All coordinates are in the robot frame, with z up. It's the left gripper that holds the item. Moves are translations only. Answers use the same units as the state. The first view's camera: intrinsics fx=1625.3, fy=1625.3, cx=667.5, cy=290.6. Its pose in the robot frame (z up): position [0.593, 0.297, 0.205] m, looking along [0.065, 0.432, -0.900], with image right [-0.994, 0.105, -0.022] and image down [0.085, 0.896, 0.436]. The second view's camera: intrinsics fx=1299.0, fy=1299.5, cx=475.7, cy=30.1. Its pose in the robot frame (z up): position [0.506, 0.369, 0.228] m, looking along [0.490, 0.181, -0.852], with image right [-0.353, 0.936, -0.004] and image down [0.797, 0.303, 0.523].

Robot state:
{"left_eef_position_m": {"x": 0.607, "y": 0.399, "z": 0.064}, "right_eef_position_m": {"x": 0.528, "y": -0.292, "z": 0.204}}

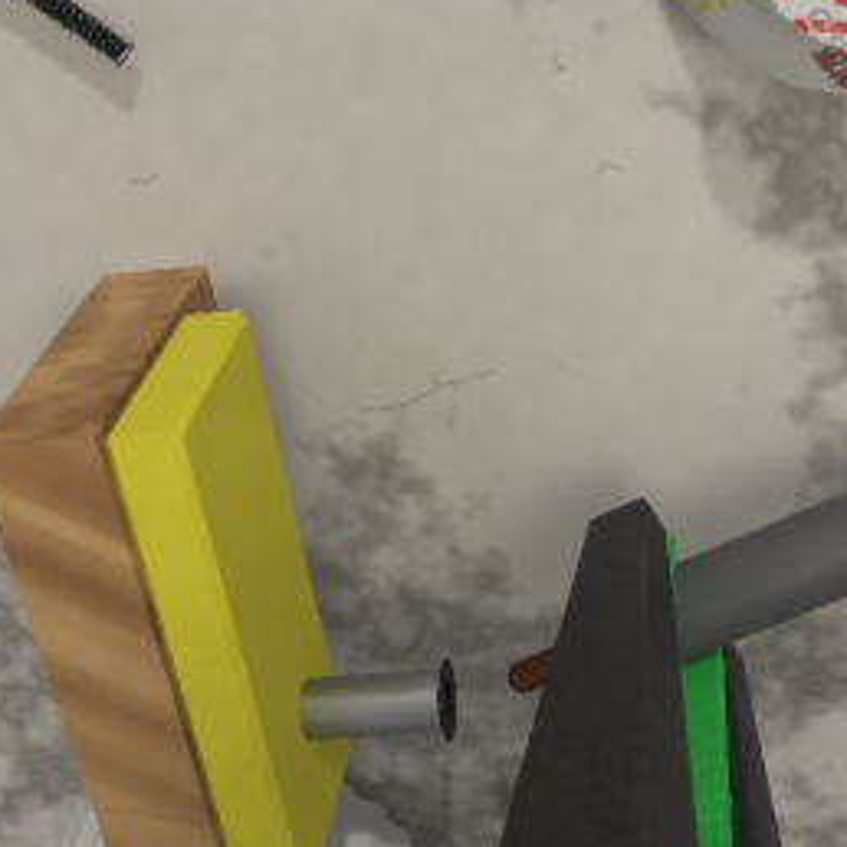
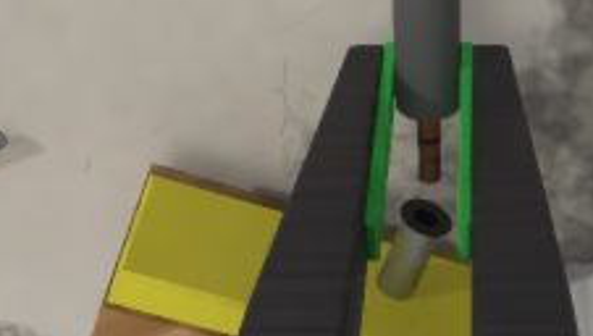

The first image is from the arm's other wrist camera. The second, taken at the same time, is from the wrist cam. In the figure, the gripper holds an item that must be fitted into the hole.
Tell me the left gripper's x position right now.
0.607
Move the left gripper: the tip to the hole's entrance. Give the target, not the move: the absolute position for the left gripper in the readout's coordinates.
{"x": 0.614, "y": 0.401, "z": 0.064}
